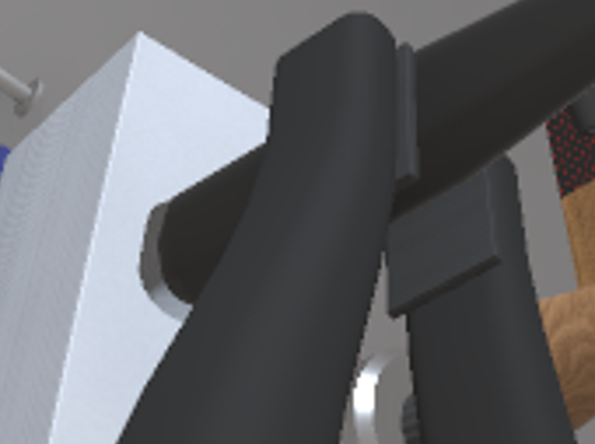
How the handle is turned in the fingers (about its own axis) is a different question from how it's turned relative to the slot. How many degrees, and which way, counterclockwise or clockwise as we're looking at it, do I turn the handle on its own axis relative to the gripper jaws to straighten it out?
24 degrees clockwise

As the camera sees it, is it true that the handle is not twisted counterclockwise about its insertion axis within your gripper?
No

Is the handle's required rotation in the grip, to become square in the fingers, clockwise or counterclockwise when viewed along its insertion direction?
Clockwise

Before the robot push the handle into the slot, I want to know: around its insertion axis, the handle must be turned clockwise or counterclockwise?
Clockwise

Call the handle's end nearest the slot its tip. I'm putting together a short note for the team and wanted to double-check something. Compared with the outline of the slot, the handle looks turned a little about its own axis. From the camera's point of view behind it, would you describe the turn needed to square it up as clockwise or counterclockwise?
Clockwise

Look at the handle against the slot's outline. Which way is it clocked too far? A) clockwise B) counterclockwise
B

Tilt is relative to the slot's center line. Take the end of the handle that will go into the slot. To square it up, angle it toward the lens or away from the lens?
Away from the lens

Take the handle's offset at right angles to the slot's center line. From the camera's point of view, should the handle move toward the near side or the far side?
Toward the far side.
